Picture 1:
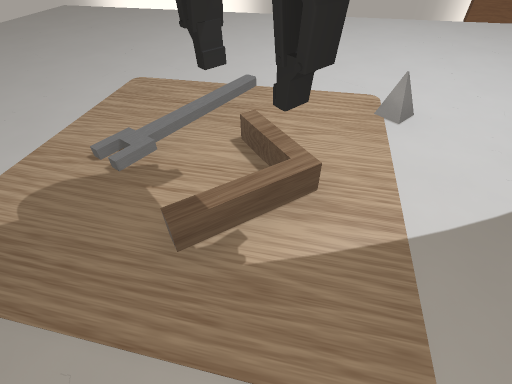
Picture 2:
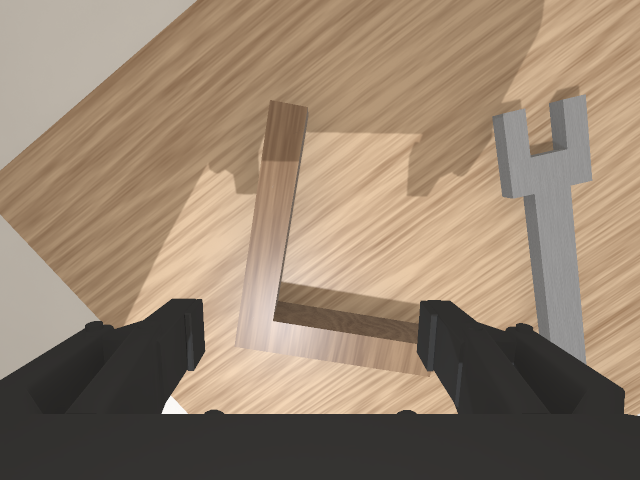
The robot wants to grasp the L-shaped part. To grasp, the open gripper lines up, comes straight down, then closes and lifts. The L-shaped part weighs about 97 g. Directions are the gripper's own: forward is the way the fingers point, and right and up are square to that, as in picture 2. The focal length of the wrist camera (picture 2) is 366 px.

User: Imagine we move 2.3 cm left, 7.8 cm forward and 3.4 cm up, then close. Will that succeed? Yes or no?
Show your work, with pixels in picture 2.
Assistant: Open fingertips: (199, 211) and (343, 212)
Their height above the table: 2.7 cm
Way in: clear.
The fingers overlap it by 0.6 cm from their tips.
Width at the pads: 2.3 cm
Once gripped, the pads press on it head-on.
Weight: about 97 g
Center of mass: (305, 275), 4.5 cm horizontally from the middle of where it's gripped
The pads can hold that.
Answer: Yes
